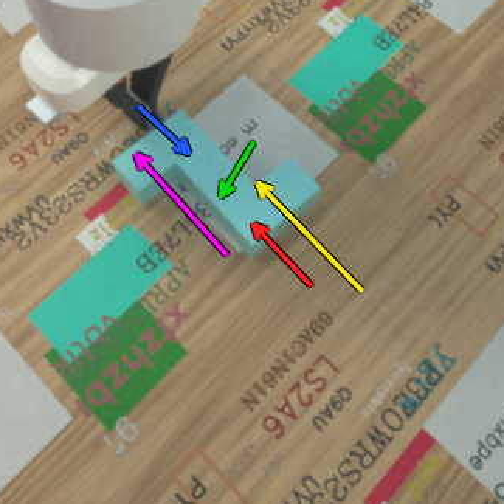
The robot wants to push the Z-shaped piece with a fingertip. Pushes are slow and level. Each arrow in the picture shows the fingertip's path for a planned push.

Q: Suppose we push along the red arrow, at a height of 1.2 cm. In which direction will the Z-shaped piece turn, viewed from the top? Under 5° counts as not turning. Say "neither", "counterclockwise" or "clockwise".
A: neither
